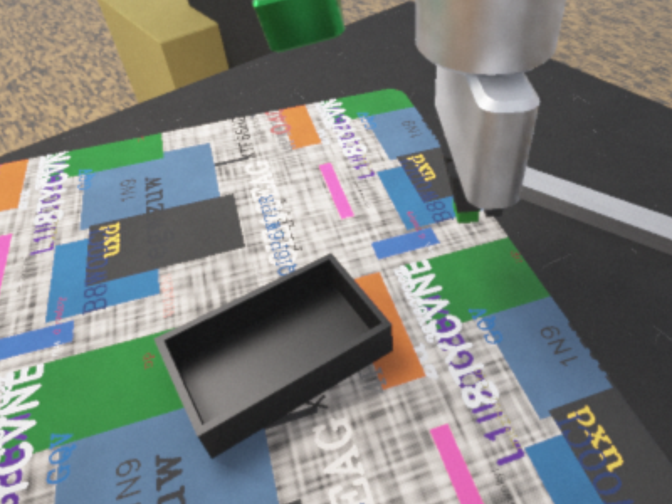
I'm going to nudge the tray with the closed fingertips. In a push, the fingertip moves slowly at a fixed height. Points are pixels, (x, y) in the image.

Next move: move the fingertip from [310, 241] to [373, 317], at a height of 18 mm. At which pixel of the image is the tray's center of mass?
[278, 349]

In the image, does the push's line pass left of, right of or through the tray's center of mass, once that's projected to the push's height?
Right of it

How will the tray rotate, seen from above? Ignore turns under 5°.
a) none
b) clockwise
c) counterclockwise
b
